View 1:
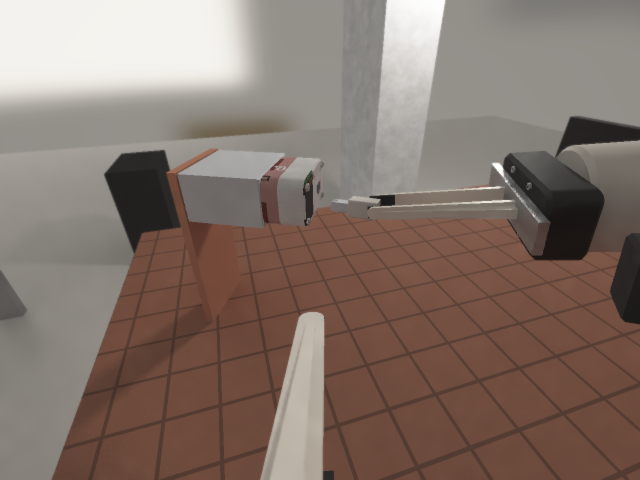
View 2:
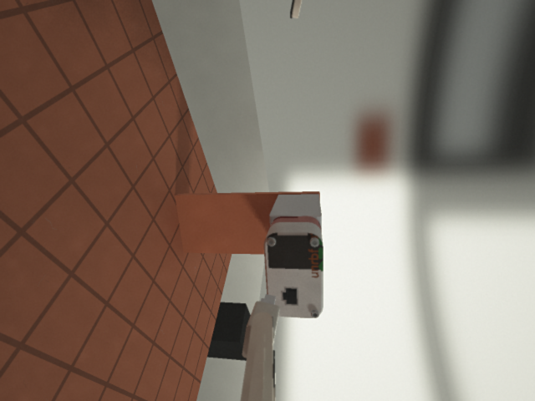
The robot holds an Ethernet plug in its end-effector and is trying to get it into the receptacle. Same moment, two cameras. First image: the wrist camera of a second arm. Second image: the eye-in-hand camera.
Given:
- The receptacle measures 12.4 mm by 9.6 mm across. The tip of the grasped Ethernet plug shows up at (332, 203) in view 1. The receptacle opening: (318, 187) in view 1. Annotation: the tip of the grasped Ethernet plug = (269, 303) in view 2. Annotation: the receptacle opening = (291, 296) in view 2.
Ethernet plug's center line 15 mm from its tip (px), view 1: (350, 206)
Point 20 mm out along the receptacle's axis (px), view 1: (342, 188)
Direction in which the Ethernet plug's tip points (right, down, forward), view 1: [-0.95, -0.16, 0.29]
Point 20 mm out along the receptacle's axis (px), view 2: (289, 316)
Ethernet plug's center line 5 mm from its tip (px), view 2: (268, 307)
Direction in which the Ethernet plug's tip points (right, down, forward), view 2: [0.16, -0.15, 0.98]
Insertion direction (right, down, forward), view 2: [0.16, -0.27, 0.95]
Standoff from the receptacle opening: 13 mm
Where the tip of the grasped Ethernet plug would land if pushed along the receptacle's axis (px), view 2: (272, 291)
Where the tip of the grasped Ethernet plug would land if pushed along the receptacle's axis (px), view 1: (318, 202)
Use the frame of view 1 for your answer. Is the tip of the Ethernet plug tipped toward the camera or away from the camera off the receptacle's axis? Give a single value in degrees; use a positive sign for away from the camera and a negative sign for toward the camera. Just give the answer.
+7
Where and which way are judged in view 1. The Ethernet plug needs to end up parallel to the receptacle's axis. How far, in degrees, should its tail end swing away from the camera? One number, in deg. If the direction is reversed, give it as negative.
+7
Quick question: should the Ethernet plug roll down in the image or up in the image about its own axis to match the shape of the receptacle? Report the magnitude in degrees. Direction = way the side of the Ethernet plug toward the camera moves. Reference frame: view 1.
11° down
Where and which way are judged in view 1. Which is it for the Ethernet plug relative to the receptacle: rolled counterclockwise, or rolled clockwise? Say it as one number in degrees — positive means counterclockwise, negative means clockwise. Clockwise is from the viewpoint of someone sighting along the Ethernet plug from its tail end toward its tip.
-11
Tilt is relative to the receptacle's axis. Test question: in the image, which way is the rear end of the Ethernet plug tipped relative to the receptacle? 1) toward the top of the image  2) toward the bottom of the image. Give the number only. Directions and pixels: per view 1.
2
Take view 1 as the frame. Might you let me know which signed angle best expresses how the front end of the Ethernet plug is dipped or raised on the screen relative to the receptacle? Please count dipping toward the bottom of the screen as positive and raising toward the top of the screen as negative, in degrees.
-3°
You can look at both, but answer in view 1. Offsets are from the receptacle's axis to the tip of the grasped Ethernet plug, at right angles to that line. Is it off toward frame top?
No
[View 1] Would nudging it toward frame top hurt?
No
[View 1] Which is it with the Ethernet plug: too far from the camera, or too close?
Too far from the camera, 2 mm.
